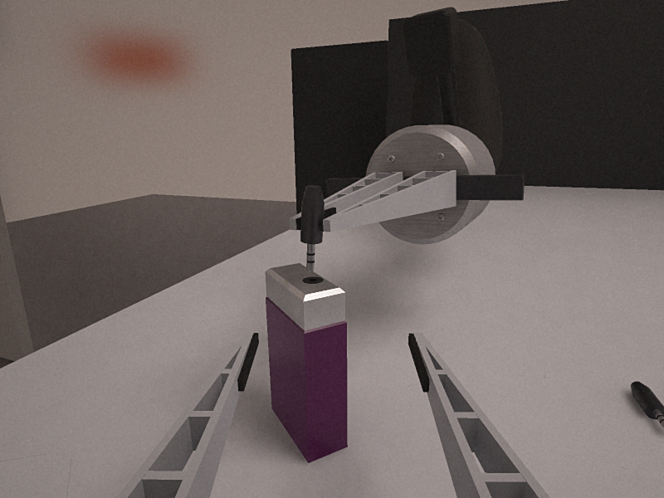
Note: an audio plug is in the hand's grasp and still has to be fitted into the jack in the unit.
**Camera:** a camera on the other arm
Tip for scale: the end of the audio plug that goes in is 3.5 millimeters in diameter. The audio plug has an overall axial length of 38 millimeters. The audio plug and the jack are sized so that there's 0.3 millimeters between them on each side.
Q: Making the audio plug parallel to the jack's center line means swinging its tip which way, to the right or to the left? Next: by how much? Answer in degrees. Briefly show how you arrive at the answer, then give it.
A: Tip at x=310, y=270
30 mm back along its center line: x=312, y=204
If it were straight, that would be at x=308, y=204
The difference has a component of 4.7 px to the right
At about 2.35 px/mm, that's 4.7 / 2.35 = 2.0 mm
Its tail end leans asin(2.0 / 30) = 4° that way, so its tip points to the left
Answer: 4 deg right
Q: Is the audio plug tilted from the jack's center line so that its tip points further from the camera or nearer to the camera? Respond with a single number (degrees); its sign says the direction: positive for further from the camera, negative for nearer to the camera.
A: 3
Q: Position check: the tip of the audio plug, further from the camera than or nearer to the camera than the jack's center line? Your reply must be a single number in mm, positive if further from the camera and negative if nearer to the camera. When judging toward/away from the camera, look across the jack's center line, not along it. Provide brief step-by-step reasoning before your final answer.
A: Tip at x=310, y=270, jack at x=312, y=280
Gap along the axis ≈ 7.3 mm
Pushed straight in, it lands at x=310, y=286
Its miss has a component of 5.7 px nearer to the camera
Scale that way ≈ 0.76 px/mm
Offset = 5.7 / 0.76 = 7.5 mm
Answer: -7.5
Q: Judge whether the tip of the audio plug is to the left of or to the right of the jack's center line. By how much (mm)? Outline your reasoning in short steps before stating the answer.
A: Tip at x=310, y=270, jack at x=312, y=280
Gap along the axis ≈ 7.3 mm
Pushed straight in, it lands at x=310, y=286
Its miss has a component of 2.6 px to the left
Scale that way ≈ 2.18 px/mm
Offset = 2.6 / 2.18 = 1.2 mm
Answer: 1.2 mm left
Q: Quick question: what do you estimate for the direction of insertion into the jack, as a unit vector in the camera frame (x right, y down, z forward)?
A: [0.02, 0.97, 0.26]
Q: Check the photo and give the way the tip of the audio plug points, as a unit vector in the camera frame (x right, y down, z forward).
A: [-0.05, 0.95, 0.30]
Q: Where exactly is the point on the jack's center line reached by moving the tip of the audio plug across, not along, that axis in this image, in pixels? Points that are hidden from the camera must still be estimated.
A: x=312, y=265
